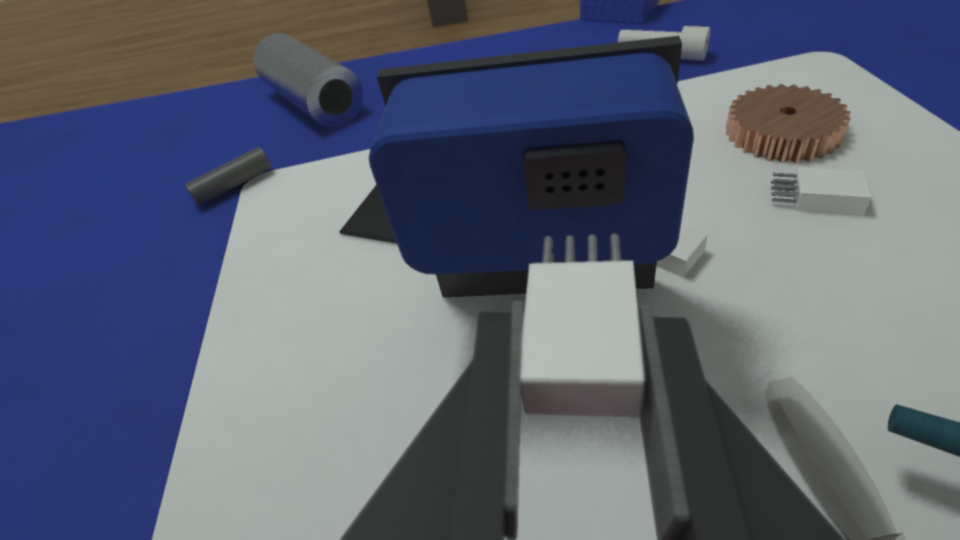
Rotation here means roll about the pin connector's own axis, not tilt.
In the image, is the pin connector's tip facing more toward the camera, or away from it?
Away
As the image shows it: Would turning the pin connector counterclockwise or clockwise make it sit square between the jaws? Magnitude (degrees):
7.3° clockwise
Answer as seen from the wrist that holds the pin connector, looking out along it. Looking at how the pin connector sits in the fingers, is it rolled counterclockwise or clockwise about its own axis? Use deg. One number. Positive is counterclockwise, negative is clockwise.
7.3
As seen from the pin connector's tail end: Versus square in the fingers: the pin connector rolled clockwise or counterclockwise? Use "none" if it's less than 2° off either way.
Counterclockwise
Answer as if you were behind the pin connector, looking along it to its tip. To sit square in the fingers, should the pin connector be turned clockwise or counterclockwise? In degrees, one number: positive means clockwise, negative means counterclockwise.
7.3
